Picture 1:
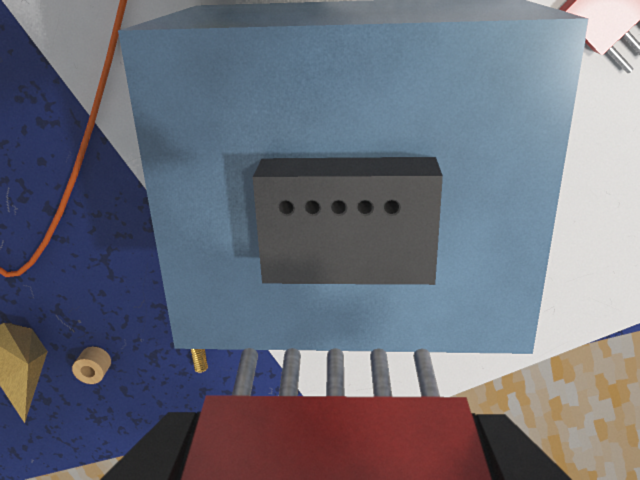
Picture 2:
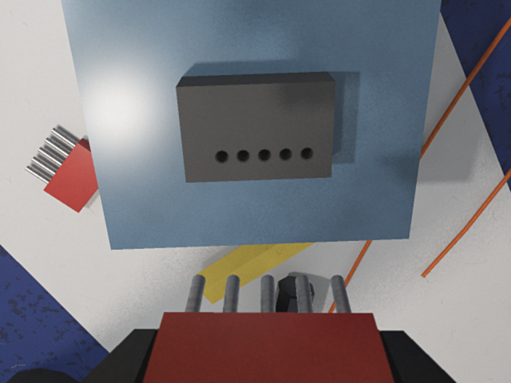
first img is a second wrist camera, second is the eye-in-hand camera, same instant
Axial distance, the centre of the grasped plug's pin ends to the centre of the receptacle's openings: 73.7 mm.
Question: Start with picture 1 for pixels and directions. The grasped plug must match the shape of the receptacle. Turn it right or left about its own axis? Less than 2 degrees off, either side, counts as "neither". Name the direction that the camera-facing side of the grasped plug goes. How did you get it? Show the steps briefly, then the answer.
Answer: Across its leading end, its midline runs from x=241, y=354 to x=429, y=355
Matched to the receptacle, that would run from x=241, y=356 to x=429, y=354
So it's rolled about 1° right
Answer: neither

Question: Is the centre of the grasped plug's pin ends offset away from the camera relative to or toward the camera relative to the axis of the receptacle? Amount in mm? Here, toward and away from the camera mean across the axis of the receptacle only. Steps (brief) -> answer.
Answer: Picture 1: leading end at x=335, y=355, receptacle at x=338, y=207
Picture 2: leading end at x=267, y=280, receptacle at x=264, y=155
Let g be the gap along the axis, d the offset away from picture 1's camera, and s the offset to the right in picture 1
s ≈ 2.0 mm
In picture 1 it looks 27.3 mm out along the axis: 0.4 g + 0.92 d - 0.01 s = 27.3
In picture 2 it looks 28.8 mm out along the axis: 0.37 g - 0.92 d - 0.15 s = 28.8
Solving: g = 73.3 mm, d = -2.2 mm
Answer: toward, 2.2 mm

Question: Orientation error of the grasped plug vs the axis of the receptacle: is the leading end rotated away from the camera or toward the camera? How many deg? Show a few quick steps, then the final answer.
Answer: Leading end at x=335, y=355
20 mm back along its center line: x=335, y=435
If it were straight, that would be at x=330, y=436
The difference has a component of 0.9 px toward the camera
At about 4.77 px/mm, that's 0.9 / 4.77 = 0.2 mm
Its rear end leans asin(0.2 / 20) = 1° that way, so its leading end points away from the camera
Answer: away, 1 degree

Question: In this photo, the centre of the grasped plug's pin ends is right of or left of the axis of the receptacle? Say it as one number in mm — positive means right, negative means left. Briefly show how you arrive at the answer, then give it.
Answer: Leading end at x=335, y=355, receptacle at x=338, y=207
Gap along the axis ≈ 73.7 mm
Pushed straight in, it lands at x=345, y=201
Its miss has a component of 6.6 px right
Scale that way ≈ 3.32 px/mm
Offset = 6.6 / 3.32 = 2.0 mm
Answer: 2.0

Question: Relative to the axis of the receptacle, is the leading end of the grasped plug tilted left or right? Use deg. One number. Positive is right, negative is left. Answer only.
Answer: -2
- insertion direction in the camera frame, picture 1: [0.07, -0.45, 0.89]
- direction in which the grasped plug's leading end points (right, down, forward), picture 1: [0.02, -0.44, 0.90]
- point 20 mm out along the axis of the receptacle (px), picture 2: x=267, y=177
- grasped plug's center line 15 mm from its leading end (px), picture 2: x=267, y=325
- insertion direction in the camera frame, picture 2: [-0.02, -0.44, 0.90]
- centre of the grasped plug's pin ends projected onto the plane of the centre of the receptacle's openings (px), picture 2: x=259, y=160
